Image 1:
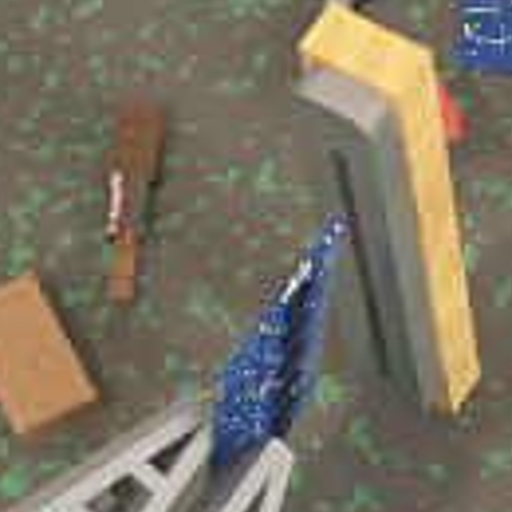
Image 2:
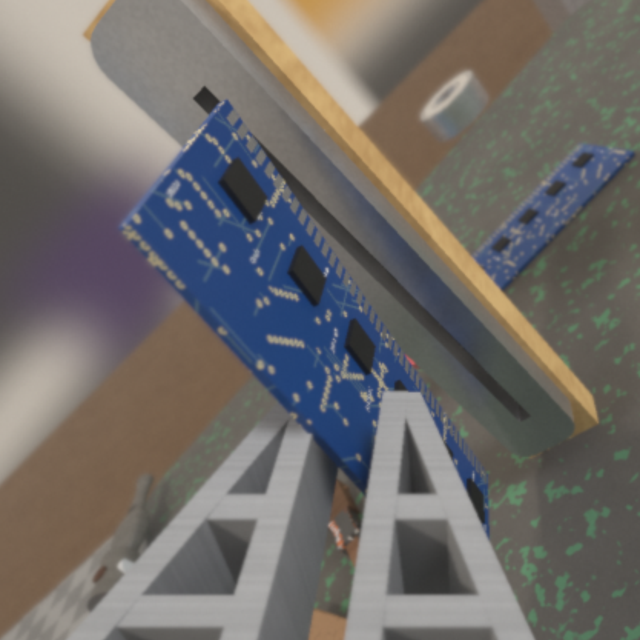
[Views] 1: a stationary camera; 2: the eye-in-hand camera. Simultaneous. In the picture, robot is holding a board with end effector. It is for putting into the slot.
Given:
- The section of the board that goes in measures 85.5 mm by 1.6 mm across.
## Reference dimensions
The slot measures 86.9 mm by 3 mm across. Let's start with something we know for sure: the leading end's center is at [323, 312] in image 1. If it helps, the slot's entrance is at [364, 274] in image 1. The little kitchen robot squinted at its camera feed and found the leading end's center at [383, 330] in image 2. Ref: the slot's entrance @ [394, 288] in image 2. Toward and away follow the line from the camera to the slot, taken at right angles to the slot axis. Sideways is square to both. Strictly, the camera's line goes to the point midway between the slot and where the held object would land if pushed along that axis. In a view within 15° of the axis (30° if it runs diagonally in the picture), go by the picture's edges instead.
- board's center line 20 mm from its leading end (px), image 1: [262, 396]
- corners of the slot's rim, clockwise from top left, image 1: [331, 151], [346, 158], [393, 381], [380, 374]
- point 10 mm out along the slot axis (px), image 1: [334, 316]
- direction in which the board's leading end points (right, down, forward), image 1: [0.52, -0.79, 0.33]
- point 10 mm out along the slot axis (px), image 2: [390, 319]
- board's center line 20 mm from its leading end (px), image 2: [371, 405]
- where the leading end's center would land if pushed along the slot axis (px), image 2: [387, 299]
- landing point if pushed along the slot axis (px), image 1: [353, 271]
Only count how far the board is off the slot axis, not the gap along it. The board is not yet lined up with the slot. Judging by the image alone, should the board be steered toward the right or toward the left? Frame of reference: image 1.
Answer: Toward the right
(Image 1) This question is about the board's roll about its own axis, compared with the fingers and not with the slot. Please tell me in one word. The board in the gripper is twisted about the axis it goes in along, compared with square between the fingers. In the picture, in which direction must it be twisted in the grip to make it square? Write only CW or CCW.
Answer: CW
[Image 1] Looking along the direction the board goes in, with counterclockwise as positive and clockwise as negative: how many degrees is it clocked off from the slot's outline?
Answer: -12°
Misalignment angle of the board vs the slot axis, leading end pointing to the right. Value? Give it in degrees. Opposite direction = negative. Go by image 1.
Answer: 1
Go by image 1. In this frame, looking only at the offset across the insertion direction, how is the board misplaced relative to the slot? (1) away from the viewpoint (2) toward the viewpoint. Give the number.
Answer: 1
